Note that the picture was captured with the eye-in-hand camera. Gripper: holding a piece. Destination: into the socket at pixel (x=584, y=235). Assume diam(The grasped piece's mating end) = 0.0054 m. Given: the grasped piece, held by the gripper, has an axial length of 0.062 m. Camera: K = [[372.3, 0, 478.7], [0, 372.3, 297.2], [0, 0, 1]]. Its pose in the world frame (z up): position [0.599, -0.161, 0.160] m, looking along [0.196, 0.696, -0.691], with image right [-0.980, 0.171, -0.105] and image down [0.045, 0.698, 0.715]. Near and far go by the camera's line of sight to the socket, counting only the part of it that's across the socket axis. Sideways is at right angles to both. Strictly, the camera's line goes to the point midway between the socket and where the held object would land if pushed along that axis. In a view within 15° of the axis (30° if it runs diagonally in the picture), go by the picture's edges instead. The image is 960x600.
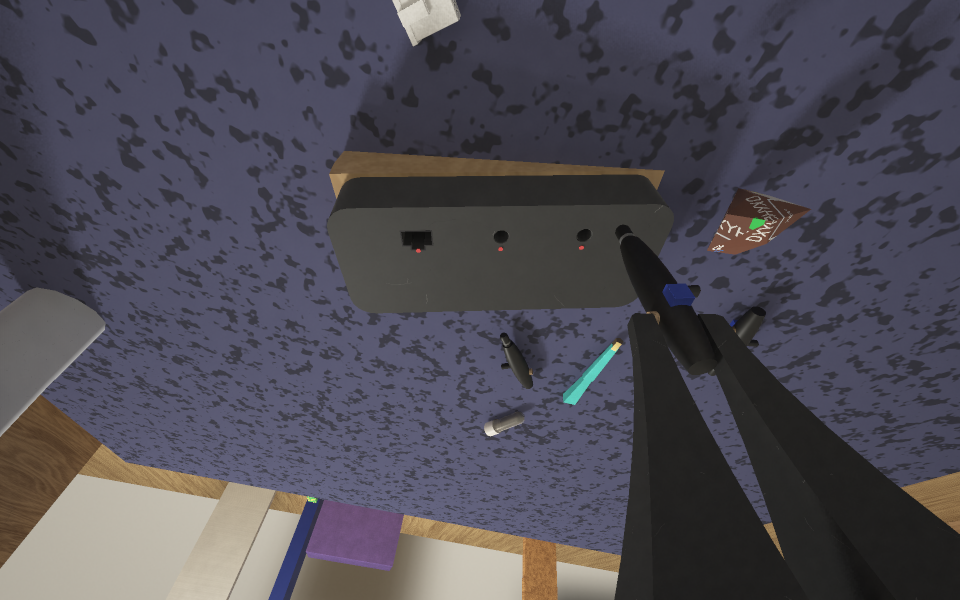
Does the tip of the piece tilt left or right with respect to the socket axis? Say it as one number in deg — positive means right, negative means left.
-2
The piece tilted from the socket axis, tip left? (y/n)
yes
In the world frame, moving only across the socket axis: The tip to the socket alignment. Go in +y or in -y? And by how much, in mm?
+y, 9.7 mm
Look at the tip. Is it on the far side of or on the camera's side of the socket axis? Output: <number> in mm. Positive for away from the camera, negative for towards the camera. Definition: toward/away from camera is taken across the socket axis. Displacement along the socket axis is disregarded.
-5.1
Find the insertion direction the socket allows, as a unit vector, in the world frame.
[0.15, -0.03, -0.99]
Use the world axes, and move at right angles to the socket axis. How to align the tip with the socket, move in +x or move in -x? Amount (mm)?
+x, 10.5 mm
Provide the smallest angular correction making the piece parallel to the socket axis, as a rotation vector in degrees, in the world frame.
[-1, 2, 0]
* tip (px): x=621, y=229
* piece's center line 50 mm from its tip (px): x=681, y=332
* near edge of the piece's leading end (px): x=619, y=225
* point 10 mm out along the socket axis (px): x=590, y=250
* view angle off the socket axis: 41°
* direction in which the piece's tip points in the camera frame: [-0.07, -0.71, 0.70]
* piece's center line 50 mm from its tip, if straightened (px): x=676, y=334
